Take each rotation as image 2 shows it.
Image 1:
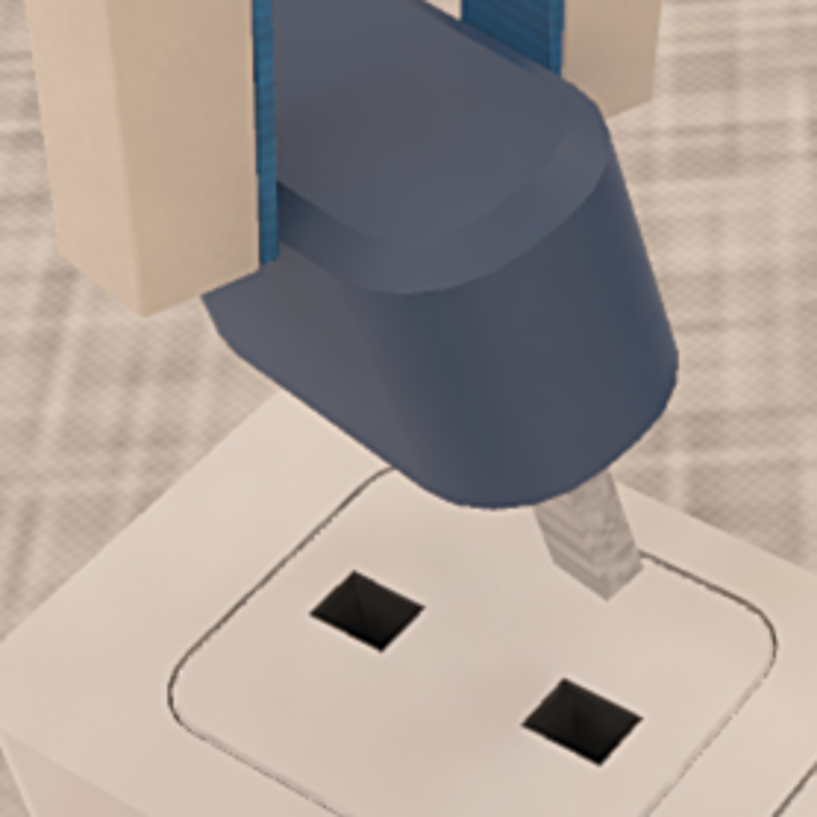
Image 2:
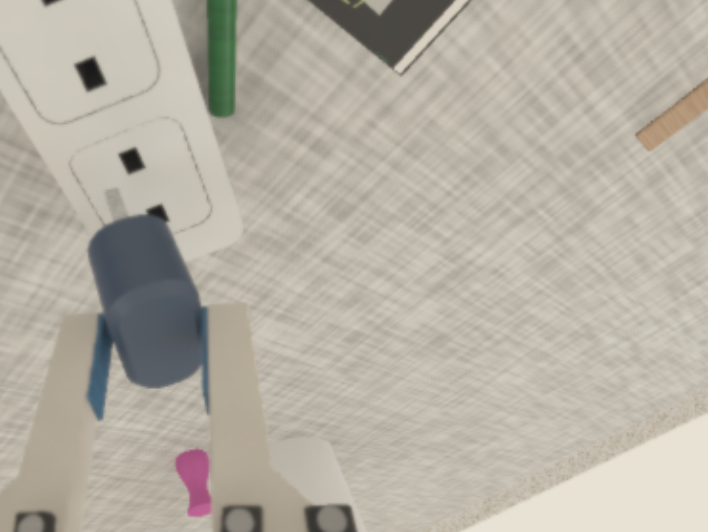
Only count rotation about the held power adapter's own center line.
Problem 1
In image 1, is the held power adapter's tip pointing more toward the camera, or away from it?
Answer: away
